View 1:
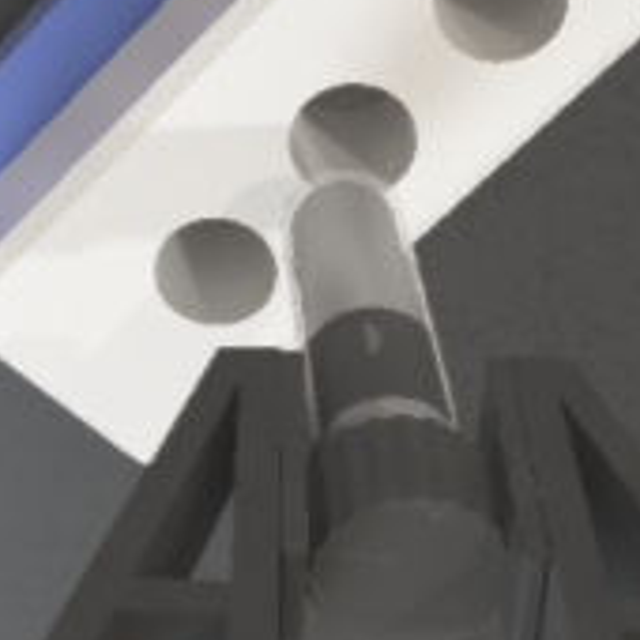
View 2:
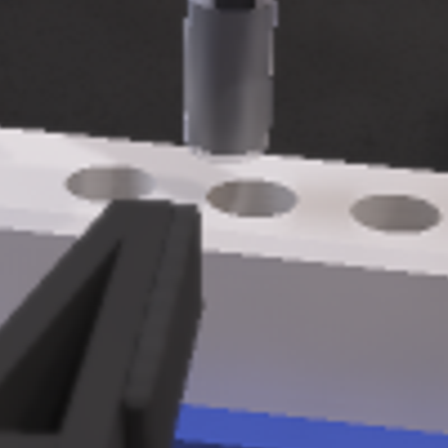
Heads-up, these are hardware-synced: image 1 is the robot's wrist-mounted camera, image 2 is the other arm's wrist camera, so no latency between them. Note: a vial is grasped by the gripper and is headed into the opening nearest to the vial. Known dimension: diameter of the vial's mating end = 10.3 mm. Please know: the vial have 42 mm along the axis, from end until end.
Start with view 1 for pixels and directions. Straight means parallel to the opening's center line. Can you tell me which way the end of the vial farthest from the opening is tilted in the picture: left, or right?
Right
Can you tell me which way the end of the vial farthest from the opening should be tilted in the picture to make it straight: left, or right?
Left
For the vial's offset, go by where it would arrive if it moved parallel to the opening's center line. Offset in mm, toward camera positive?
-3.3 mm
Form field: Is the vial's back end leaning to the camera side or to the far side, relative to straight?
The back end leans 4° to the far side.
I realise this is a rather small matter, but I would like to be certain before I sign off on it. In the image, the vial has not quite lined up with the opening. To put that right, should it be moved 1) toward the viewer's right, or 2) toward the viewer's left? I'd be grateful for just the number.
1
